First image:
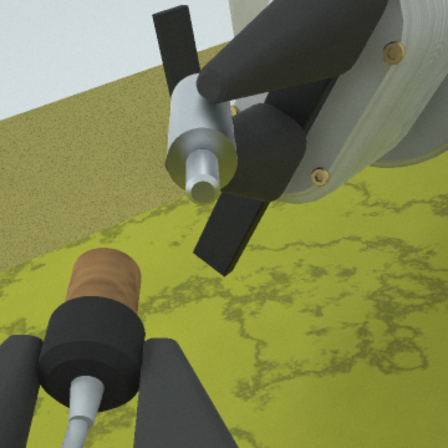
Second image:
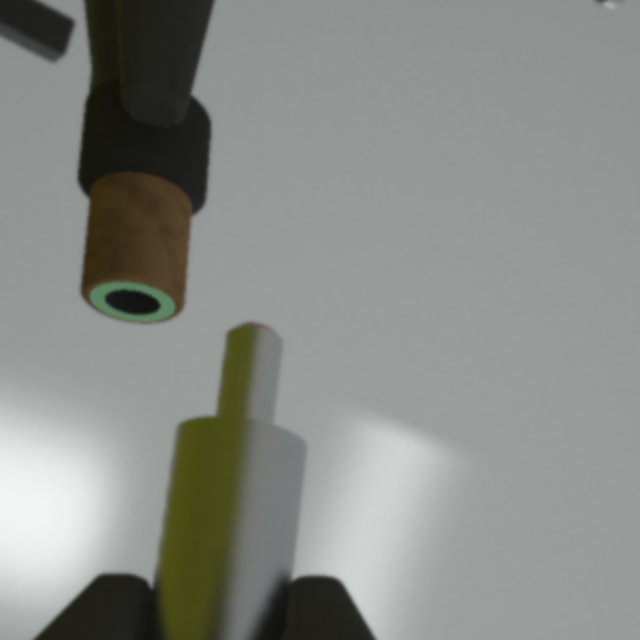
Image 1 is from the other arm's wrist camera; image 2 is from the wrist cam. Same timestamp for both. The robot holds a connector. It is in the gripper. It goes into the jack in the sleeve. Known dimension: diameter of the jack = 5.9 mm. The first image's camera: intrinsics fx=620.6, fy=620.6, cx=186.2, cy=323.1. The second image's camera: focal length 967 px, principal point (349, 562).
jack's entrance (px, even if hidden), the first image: (107, 274)
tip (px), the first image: (202, 192)
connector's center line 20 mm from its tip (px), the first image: (201, 141)
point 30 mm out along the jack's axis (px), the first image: (124, 178)
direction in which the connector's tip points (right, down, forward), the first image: [-0.01, 0.63, -0.77]
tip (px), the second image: (255, 331)
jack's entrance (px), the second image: (132, 302)
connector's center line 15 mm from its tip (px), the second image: (236, 482)
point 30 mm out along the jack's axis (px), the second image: (108, 574)
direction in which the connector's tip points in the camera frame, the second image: [0.10, -0.97, 0.22]
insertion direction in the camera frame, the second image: [0.04, -0.98, 0.21]
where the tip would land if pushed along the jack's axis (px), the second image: (260, 254)
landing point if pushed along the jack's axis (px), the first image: (203, 220)

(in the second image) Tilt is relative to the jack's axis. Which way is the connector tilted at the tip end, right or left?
Right

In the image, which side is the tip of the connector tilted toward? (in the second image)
Right

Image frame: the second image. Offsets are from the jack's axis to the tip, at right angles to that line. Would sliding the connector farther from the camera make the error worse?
No

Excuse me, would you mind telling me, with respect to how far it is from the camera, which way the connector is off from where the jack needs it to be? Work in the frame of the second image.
Too near the camera

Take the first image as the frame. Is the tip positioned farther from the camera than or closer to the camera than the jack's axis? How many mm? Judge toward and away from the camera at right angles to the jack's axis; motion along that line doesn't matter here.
11.9 mm closer

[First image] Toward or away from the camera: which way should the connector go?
Away from the camera
